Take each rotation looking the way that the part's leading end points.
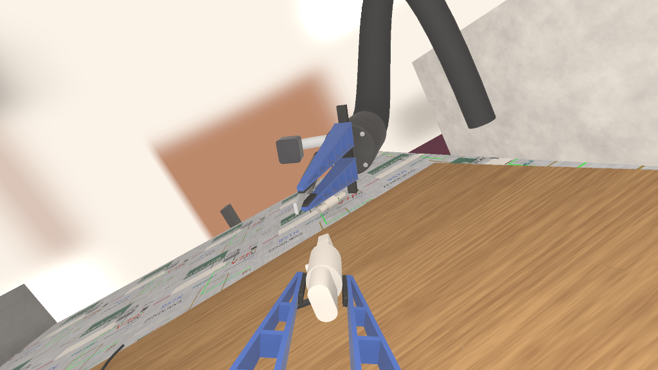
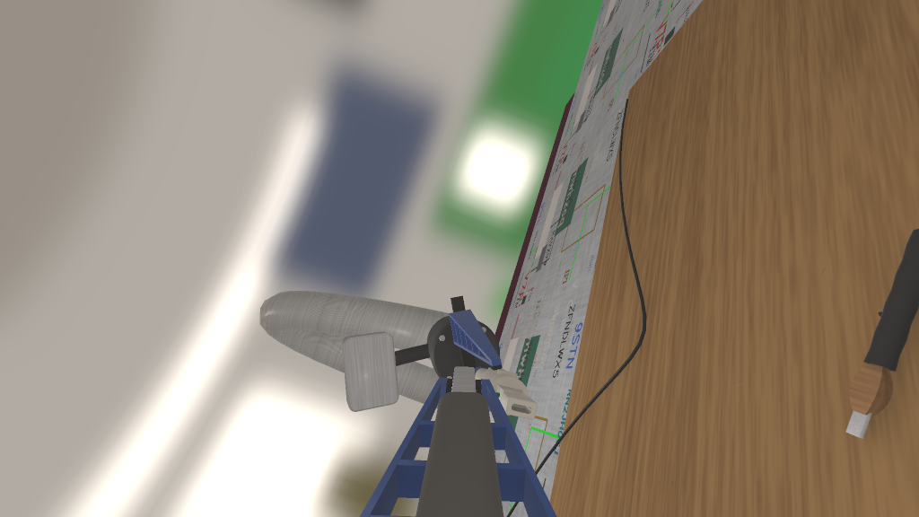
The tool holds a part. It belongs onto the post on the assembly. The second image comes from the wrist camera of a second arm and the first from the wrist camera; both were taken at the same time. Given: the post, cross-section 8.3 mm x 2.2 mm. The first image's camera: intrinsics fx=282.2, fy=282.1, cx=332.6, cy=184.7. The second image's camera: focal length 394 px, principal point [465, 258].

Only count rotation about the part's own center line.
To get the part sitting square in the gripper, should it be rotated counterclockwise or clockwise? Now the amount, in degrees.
Clockwise, 24°
